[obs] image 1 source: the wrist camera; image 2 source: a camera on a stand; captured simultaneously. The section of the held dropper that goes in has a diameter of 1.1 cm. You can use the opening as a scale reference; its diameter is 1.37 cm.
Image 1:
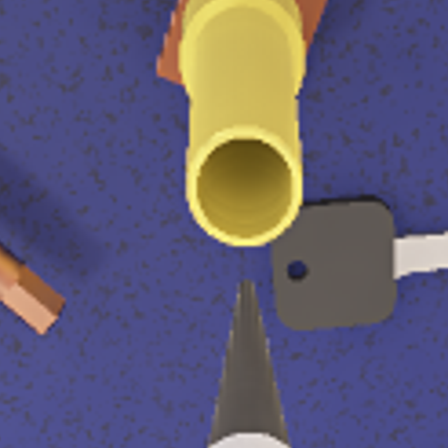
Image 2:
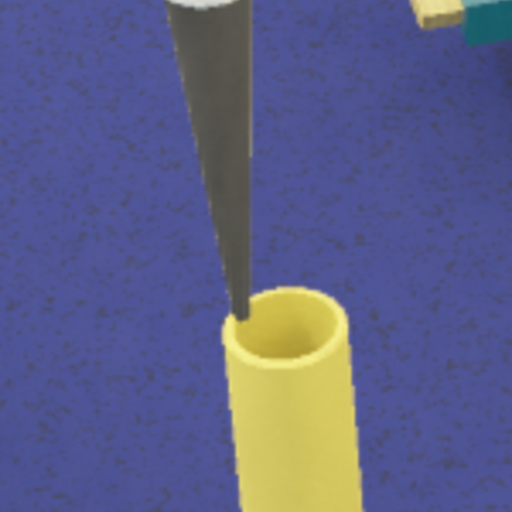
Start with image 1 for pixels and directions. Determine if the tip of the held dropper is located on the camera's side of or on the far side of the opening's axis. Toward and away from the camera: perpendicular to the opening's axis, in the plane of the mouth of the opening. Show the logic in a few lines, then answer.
Image 1: tip at [246, 287], opening at [245, 188]
Image 2: tip at [241, 316], opening at [285, 325]
Let g be the gap along the axis, d the offset away from image 1's camera, and s the offset to the right in image 1
s ≈ 0.0 mm
In image 1 it looks 12.4 mm out along the axis: 0.35 g + 0.94 d = 12.4
In image 2 it looks 1.8 mm out along the axis: 0.77 g - 0.54 d - 0.35 s = 1.8
Solving: g = 9.2 mm, d = 9.8 mm
Answer: Far side
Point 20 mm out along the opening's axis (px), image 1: [246, 248]
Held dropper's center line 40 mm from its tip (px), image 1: [248, 428]
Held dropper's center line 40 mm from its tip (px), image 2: [215, 63]
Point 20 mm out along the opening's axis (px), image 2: [273, 205]
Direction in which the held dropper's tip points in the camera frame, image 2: [0.03, 0.84, 0.55]
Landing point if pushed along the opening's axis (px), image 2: [247, 371]
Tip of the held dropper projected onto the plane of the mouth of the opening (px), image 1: [246, 259]
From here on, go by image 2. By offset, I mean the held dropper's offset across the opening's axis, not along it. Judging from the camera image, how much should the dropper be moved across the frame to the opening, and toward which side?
5.4 mm toward the right
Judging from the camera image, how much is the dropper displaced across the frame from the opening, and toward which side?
5.4 mm toward the left
